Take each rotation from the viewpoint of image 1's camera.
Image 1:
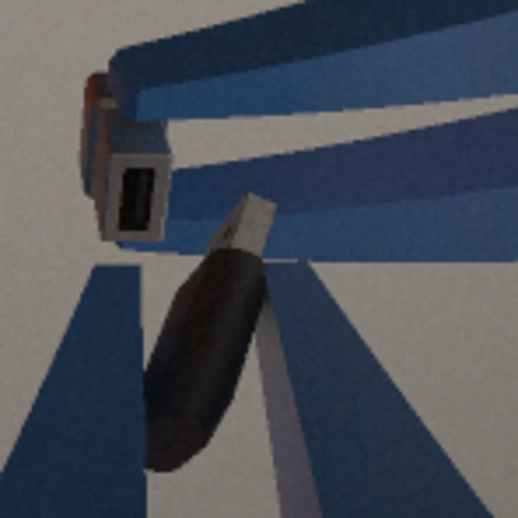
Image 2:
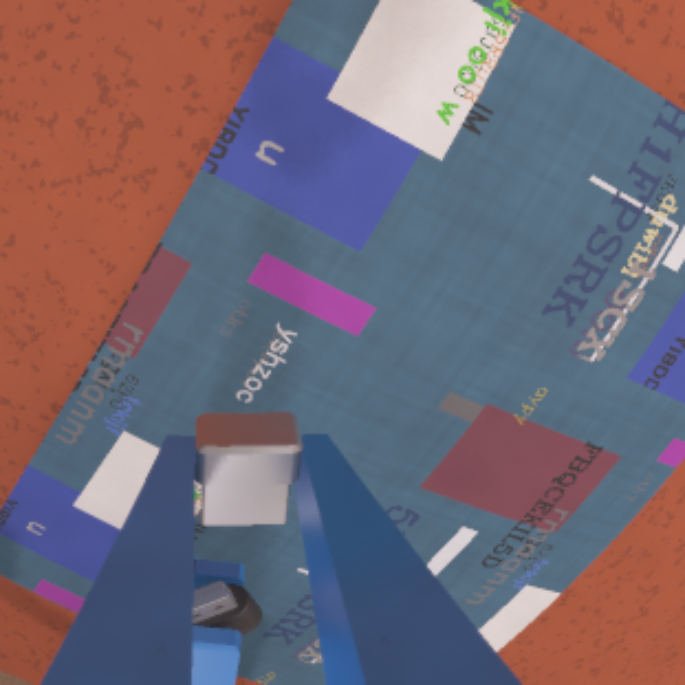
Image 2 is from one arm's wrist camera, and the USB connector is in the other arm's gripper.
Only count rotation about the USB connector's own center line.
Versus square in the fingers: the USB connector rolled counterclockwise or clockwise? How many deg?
21° clockwise
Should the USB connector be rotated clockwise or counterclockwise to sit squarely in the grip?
Counterclockwise
